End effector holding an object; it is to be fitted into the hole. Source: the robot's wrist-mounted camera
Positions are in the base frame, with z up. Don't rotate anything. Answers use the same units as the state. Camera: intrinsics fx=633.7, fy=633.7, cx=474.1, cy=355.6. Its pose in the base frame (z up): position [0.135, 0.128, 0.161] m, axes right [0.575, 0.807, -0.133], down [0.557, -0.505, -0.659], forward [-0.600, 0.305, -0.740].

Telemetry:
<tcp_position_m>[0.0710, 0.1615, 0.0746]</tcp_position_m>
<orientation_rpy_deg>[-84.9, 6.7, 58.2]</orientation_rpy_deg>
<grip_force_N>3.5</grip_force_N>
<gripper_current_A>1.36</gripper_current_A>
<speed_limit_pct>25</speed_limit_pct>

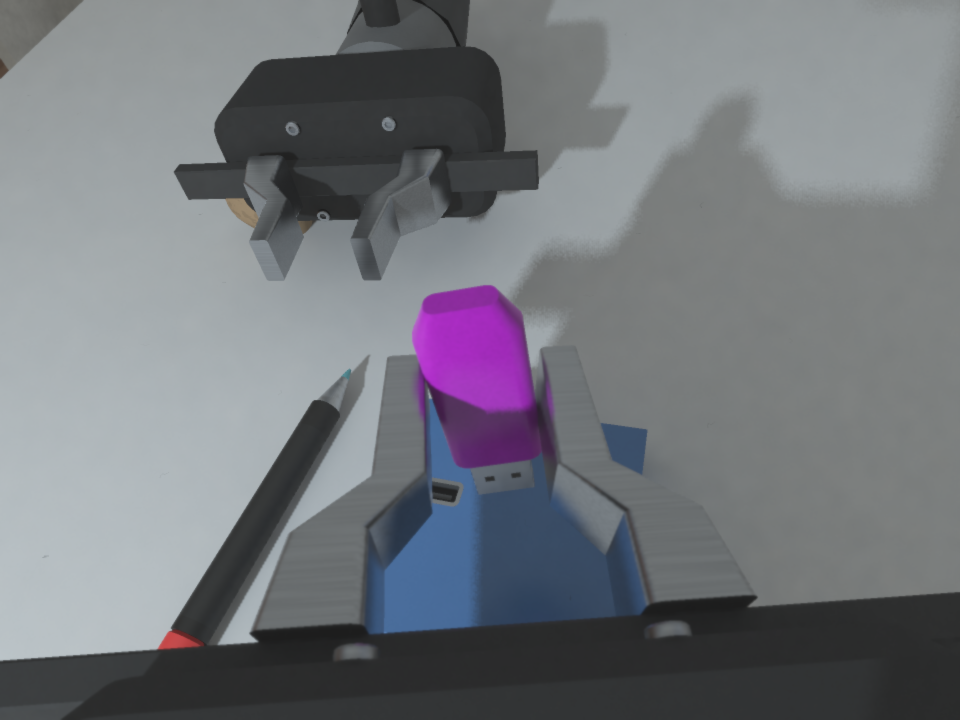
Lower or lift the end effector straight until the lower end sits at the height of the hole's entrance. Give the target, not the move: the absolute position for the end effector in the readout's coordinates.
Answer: [0.0710, 0.1615, 0.0436]
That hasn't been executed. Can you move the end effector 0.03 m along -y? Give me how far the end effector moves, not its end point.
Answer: [0.0000, -0.0300, 0.0000]
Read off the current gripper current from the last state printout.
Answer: 1.36 A
